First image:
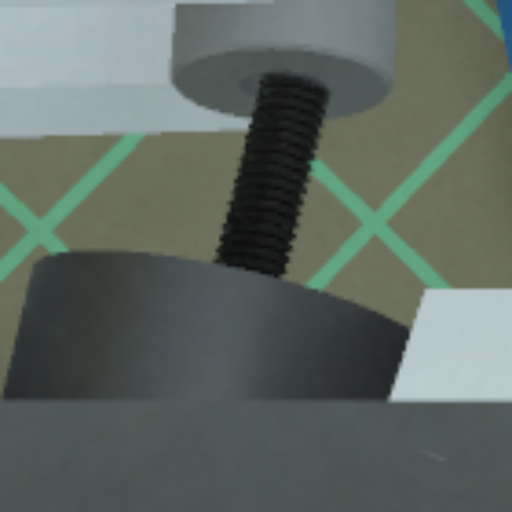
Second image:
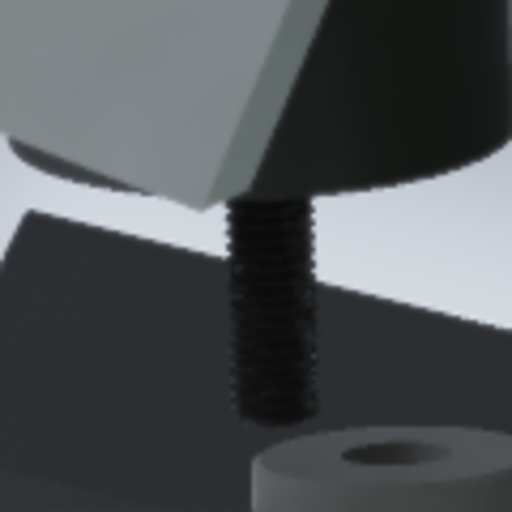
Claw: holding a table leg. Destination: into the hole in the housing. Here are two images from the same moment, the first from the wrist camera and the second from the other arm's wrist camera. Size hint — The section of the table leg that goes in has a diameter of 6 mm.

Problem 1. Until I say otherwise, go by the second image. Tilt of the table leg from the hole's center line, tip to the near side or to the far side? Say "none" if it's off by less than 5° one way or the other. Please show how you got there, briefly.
If it were straight, the table leg would be seen about 79° from end-on
It's seen about 68° from end-on
Its rear end leans 79 - 68 = 11° to the near side, so its tip points to the far side
=> far side
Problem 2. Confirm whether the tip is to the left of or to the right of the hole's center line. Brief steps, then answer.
Tip at [275, 412], hole at [396, 453]
Gap along the axis ≈ 2.7 mm
Pushed straight in, it lands at [276, 451]
Its miss has a component of 119.7 px left
Scale that way ≈ 15.18 px/mm
Offset = 119.7 / 15.18 = 7.9 mm
=> left
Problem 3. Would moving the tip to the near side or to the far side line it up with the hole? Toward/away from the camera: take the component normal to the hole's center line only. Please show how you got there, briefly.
The second image: tip at [275, 412], hole at [396, 453]
The first image: tip at [296, 84], hole at [281, 86]
Let g be the gap along the axis, d the offset away from the second image's camera, and s the offset to the right in the second image
s ≈ -7.9 mm
In the second image it looks 3.0 mm out along the axis: 0.98 g + 0.21 d = 3.0
In the first image it looks 1.2 mm across the axis (right is positive): 0.99 d + 0.13 s = 1.2
Solving: g = 2.6 mm, d = 2.2 mm
=> near side
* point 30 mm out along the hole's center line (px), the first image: [263, 439]
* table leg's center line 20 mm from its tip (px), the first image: [236, 320]
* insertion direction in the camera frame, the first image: [0.00, -0.92, 0.40]
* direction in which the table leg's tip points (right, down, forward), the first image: [0.19, -0.90, 0.39]
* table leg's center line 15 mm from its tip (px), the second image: [269, 198]
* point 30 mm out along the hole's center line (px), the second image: [389, 3]
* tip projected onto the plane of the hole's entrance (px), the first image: [298, 53]
